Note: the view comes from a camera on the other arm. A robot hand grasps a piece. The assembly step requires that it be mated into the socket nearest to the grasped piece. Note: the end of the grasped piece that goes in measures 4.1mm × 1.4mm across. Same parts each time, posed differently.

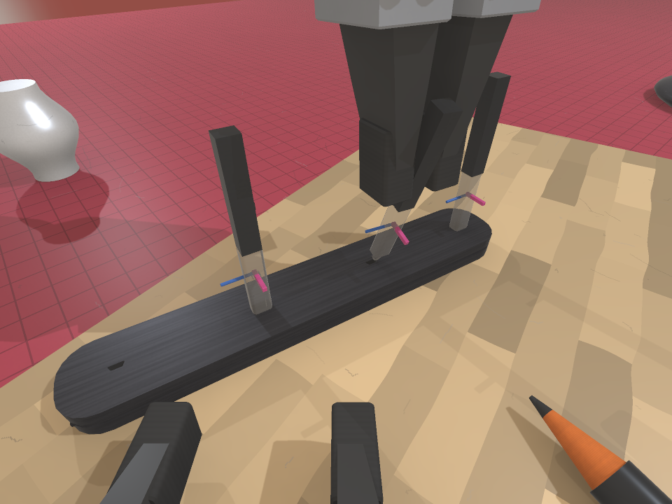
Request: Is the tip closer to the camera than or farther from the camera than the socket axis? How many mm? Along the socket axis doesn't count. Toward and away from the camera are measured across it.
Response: Farther, 1.3 mm
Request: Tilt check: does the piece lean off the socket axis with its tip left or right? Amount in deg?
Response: Left, 12 degrees

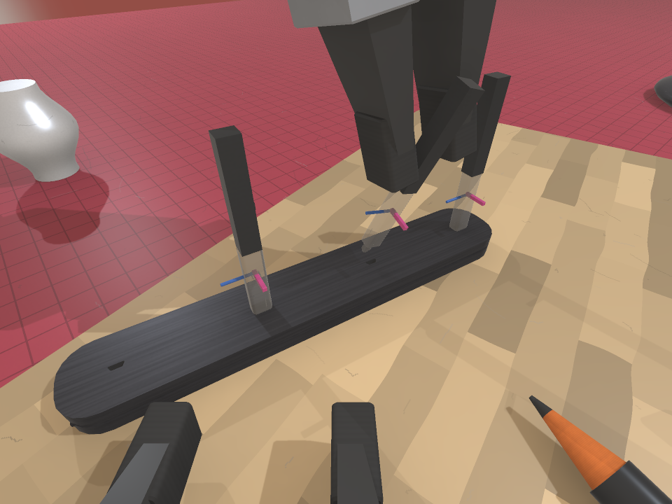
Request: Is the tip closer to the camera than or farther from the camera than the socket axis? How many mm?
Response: 0.0 mm
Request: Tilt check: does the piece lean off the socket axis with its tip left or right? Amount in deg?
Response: Left, 22 degrees

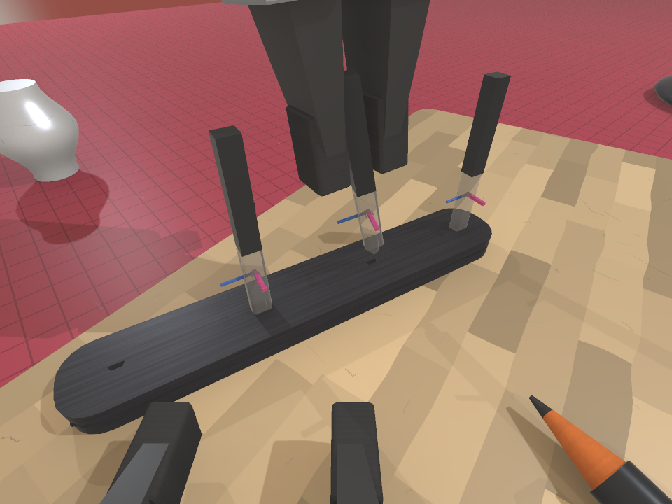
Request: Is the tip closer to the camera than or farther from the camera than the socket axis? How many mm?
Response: Closer, 1.2 mm
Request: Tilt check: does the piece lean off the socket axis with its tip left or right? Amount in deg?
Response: Right, 9 degrees

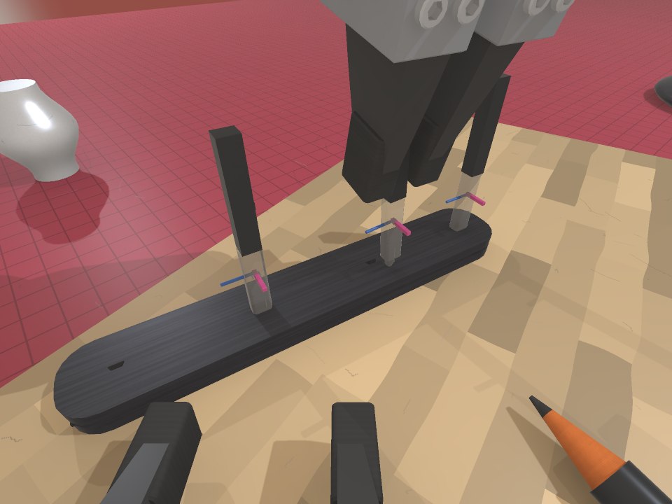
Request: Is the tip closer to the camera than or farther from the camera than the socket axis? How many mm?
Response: Closer, 1.5 mm
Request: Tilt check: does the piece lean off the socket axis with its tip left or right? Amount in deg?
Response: Right, 3 degrees

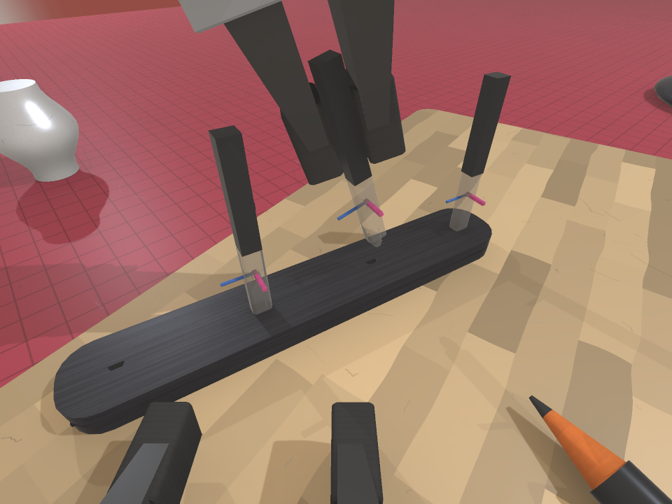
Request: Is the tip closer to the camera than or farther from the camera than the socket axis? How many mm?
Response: Closer, 2.8 mm
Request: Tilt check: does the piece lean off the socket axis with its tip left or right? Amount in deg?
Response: Right, 14 degrees
